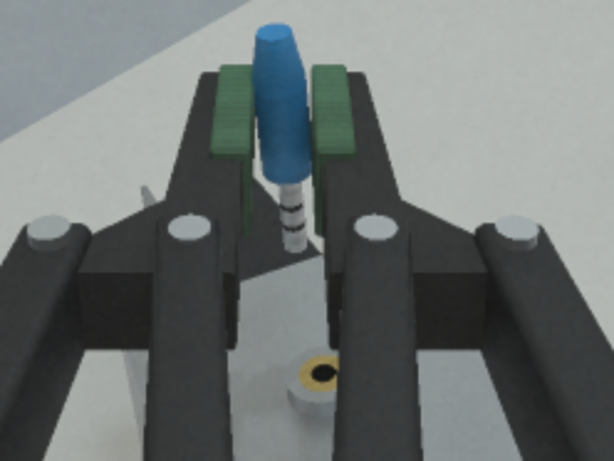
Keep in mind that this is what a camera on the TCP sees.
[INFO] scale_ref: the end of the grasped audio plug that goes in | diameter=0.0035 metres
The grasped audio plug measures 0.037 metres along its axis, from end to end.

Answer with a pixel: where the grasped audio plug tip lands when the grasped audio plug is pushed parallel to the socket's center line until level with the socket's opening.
(309, 348)

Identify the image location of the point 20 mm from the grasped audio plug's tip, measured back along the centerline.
(284, 133)

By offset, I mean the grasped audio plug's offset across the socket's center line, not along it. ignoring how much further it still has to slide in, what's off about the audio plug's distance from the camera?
it's too far

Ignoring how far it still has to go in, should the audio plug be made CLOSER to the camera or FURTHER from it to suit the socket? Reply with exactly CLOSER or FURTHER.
CLOSER

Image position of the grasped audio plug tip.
(296, 247)

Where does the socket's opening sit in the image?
(323, 373)

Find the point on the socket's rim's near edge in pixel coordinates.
(325, 382)

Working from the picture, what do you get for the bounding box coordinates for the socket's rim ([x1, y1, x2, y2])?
[310, 364, 336, 382]

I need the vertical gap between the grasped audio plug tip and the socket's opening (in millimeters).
18.5 mm

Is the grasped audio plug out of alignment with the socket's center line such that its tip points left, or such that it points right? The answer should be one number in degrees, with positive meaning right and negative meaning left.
-1

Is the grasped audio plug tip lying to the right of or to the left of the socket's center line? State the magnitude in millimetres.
left, 1.6 mm

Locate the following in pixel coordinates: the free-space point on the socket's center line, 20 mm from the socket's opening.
(309, 261)

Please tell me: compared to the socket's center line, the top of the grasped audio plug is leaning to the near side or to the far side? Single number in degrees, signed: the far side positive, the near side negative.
-3

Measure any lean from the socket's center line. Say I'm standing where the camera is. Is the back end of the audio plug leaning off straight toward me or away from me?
Toward
